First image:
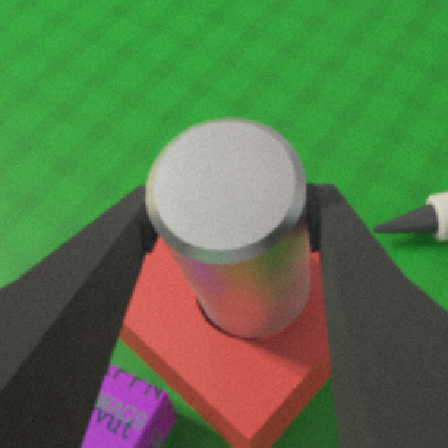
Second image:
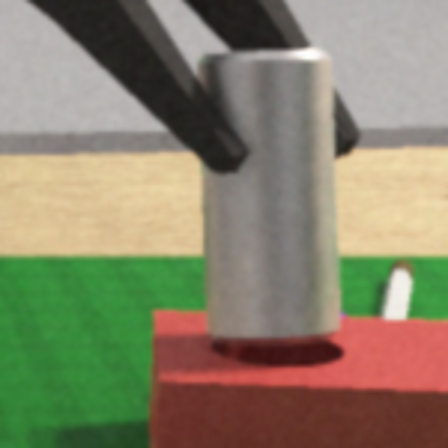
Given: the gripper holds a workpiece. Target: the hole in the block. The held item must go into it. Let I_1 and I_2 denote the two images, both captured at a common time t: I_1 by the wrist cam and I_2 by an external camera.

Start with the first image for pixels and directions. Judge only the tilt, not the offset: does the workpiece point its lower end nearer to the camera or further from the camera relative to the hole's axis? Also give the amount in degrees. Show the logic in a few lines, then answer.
If it were straight, the workpiece would be seen about 27° from end-on
It's seen about 17° from end-on
Its top leans 27 - 17 = 10° nearer to the camera, so its lower end points further from the camera
=> further, 10 deg
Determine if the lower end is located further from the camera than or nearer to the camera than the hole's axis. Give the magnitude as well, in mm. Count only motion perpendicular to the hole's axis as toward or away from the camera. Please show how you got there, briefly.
The first image: lower end at (254, 283), hole at (250, 287)
The second image: lower end at (274, 338), hole at (277, 348)
Let g be the gap along the axis, d the offset away from the first image's camera, and s the offset to the right in the first image
s ≈ 1.2 mm
In the first image it looks 1.0 mm out along the axis: 0.45 g + 0.89 d - 0.01 s = 1.0
In the second image it looks 2.3 mm out along the axis: 0.96 g - 0.16 d - 0.21 s = 2.3
Solving: g = 2.6 mm, d = -0.2 mm
=> nearer, 0.2 mm
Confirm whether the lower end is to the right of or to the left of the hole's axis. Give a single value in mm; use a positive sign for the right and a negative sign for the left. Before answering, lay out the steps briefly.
Lower end at (254, 283), hole at (250, 287)
Gap along the axis ≈ 2.7 mm
Pushed straight in, it lands at (255, 287)
Its miss has a component of 4.3 px to the right
Scale that way ≈ 3.48 px/mm
Offset = 4.3 / 3.48 = 1.2 mm
=> 1.2
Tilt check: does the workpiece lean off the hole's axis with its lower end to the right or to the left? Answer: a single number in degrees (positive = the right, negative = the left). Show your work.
Lower end at (254, 283)
50 mm back along its center line: (234, 216)
If it were straight, that would be at (246, 181)
The difference has a component of 14.9 px to the left
At about 4.53 px/mm, that's 14.9 / 4.53 = 3.3 mm
Its top leans asin(3.3 / 50) = 4° that way, so its lower end points to the right
=> 4
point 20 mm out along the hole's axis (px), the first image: (247, 252)
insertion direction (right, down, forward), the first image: [0.00, 0.59, 0.81]
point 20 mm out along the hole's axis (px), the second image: (282, 266)
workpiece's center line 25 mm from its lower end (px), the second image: (270, 232)
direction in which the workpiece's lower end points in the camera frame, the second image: [0.04, 1.00, 0.04]
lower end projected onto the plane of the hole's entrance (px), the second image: (273, 349)
